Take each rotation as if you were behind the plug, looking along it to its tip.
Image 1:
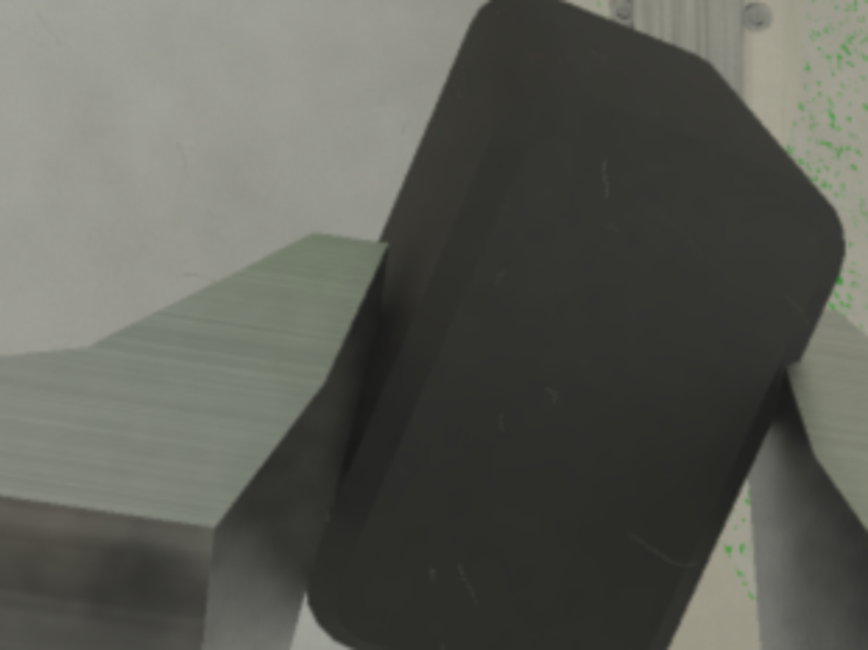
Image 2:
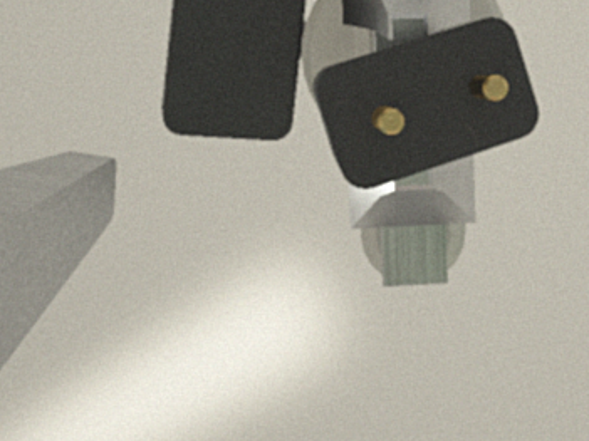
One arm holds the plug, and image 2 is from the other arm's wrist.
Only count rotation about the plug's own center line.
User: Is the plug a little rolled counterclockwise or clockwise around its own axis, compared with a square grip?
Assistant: Clockwise

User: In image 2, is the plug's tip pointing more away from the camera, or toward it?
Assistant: Toward

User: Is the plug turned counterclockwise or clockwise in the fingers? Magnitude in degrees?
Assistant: 15° clockwise
